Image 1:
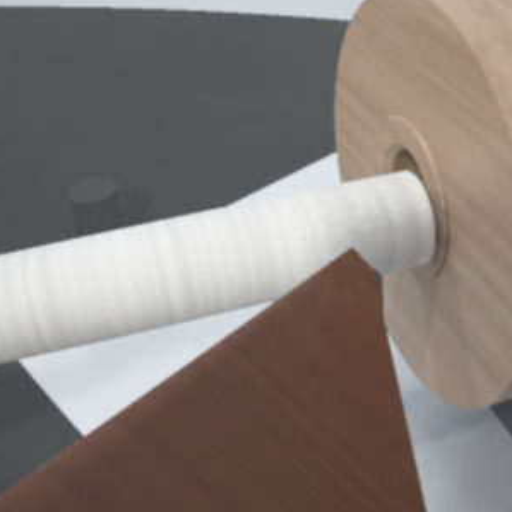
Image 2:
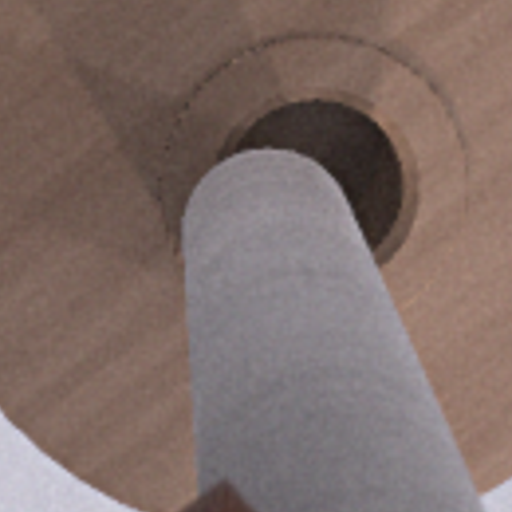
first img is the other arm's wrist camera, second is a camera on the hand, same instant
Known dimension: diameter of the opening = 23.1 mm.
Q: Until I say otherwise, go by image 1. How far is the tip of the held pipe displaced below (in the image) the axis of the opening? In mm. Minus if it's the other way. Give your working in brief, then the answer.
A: Tip at (413, 217), opening at (404, 199)
Gap along the axis ≈ 1.6 mm
Pushed straight in, it lands at (419, 216)
Its miss has a component of 19.6 px down in the image
Scale that way ≈ 4.34 px/mm
Offset = 19.6 / 4.34 = 4.5 mm
So: +4.5
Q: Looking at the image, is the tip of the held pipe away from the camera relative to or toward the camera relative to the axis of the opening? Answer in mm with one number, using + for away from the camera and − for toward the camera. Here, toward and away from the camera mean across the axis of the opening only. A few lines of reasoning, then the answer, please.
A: Image 1: tip at (413, 217), opening at (404, 199)
Image 2: tip at (267, 231), opening at (316, 191)
Let g be the gap along the axis, d the offset away from image 1's camera, and s the offset downward in image 1
s ≈ 4.5 mm
In image 1 it looks -1.0 mm out along the axis: 0.92 g + 0.38 d - 0.01 s = -1.0
In image 2 it looks 2.4 mm out along the axis: 0.26 g - 0.75 d - 0.61 s = 2.4
Solving: g = 1.6 mm, d = -6.3 mm
So: -6.3
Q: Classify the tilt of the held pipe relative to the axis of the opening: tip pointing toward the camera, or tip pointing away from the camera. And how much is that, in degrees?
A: 0°
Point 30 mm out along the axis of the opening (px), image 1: (281, 225)
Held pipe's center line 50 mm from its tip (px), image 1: (193, 267)
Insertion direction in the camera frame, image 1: [0.92, -0.20, 0.34]
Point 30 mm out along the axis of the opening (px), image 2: (342, 258)
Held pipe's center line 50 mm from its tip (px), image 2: (301, 370)
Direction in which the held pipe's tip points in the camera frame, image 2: [0.00, -0.29, 0.96]
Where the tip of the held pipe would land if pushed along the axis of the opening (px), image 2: (266, 228)
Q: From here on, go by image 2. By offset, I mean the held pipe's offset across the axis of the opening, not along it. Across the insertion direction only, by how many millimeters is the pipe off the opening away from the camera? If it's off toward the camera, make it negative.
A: +2.6 mm
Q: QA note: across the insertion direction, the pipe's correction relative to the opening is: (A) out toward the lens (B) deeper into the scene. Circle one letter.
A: A
